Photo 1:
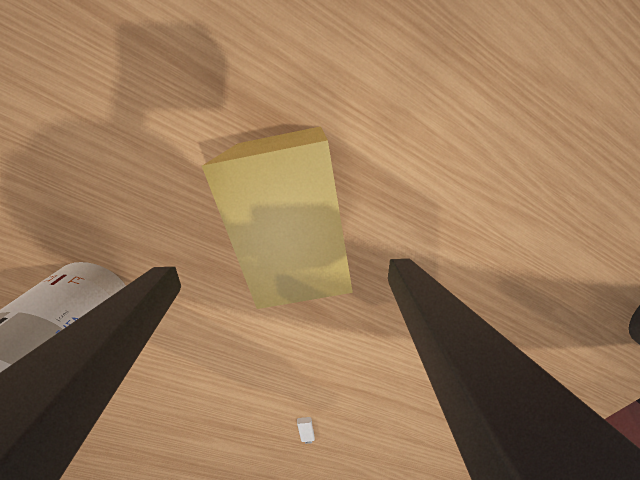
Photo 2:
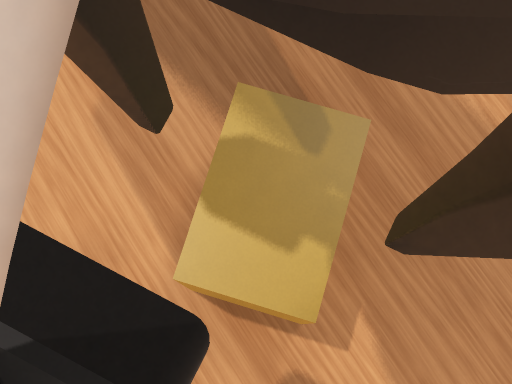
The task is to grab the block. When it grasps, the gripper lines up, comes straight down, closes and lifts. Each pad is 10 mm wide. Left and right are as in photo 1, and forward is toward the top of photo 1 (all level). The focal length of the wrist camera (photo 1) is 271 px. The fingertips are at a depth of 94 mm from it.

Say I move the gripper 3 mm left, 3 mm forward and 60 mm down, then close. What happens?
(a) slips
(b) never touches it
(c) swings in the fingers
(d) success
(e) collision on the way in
d

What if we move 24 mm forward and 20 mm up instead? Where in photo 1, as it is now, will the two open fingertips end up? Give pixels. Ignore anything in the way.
(119, 242) and (421, 232)

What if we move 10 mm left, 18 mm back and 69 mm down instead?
(217, 235) and (338, 231)

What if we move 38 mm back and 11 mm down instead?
(209, 332) and (372, 325)

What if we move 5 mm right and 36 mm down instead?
(221, 231) and (377, 226)

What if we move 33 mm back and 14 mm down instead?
(209, 318) and (372, 312)

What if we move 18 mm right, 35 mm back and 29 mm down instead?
(255, 299) and (399, 293)

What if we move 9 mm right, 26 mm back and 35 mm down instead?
(238, 277) and (381, 272)
